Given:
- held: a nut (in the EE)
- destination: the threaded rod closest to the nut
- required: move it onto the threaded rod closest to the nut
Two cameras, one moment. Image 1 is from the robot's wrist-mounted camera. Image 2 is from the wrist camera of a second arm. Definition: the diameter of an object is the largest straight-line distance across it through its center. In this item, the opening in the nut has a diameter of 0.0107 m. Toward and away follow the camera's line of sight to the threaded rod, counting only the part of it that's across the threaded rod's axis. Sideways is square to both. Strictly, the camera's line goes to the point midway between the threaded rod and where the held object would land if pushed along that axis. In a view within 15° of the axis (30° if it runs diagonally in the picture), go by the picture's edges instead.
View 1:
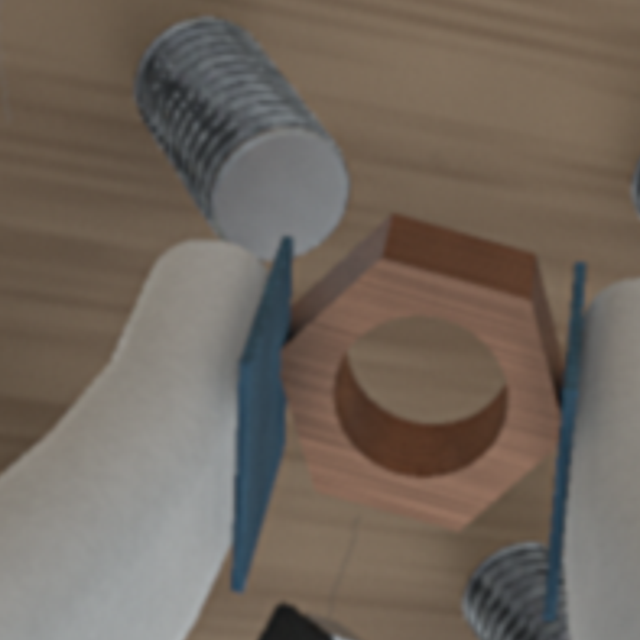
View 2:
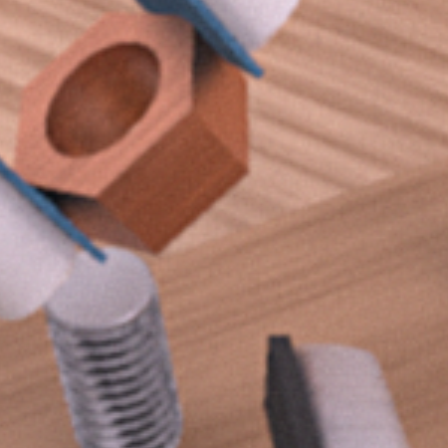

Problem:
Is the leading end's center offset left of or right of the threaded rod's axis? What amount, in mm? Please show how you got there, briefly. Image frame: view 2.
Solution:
Leading end at (162, 159), threaded rod at (97, 285)
Gap along the axis ≈ 13.1 mm
Pushed straight on, it lands at (184, 279)
Its miss has a component of 86.2 px right
Scale that way ≈ 11.89 px/mm
Offset = 86.2 / 11.89 = 7.2 mm
Answer: Right, 7.2 mm

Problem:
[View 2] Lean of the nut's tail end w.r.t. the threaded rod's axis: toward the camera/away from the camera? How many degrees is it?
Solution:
Toward, 5°

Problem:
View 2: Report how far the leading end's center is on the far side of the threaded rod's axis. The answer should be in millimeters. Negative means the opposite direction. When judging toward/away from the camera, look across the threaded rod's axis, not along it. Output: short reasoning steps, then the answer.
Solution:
View 2: leading end at (162, 159), threaded rod at (97, 285)
View 1: leading end at (430, 346), threaded rod at (282, 198)
Let g be the gap along the axis, d the offset away from view 2's camera, and s the offset to the right in view 2
s ≈ 7.2 mm
In view 2 it looks 8.3 mm out along the axis: 0.72 g + 0.69 d - 0.03 s = 8.3
In view 1 it looks 13.0 mm out along the axis: 0.54 g - 0.4 d + 0.74 s = 13.0
Solving: g = 13.2 mm, d = -1.4 mm
Answer: -1.4

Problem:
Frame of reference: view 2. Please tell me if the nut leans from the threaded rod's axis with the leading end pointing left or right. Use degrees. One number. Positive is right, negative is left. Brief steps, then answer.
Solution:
Leading end at (162, 159)
10 mm back along its center line: (90, 86)
If it were straight, that would be at (143, 57)
The difference has a component of 58.0 px left
At about 13.27 px/mm, that's 58.0 / 13.27 = 4.4 mm
Its tail end leans asin(4.4 / 10) = 26° that way, so its leading end points right
Answer: 26

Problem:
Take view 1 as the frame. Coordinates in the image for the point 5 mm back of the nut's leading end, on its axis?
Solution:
(425, 376)

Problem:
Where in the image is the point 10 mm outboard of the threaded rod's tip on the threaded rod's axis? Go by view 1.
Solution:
(332, 269)

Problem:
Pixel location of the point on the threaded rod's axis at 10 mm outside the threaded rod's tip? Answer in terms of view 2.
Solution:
(77, 196)

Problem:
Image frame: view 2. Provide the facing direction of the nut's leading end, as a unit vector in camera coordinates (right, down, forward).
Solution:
[0.58, 0.62, 0.52]

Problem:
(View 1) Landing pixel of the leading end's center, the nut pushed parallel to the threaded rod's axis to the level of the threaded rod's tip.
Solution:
(361, 251)
